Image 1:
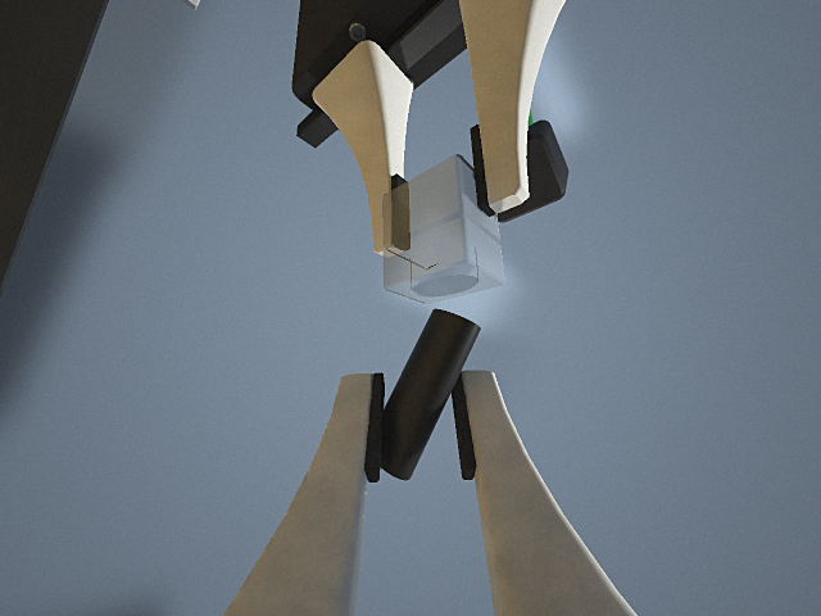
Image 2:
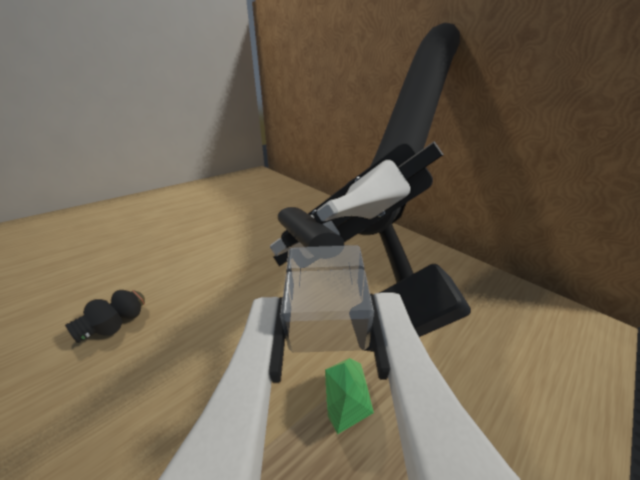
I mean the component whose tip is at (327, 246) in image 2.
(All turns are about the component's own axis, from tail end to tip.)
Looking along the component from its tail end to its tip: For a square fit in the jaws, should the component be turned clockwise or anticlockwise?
Anticlockwise

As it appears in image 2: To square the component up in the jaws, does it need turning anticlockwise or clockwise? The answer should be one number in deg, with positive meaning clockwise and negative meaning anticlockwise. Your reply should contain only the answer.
27.2
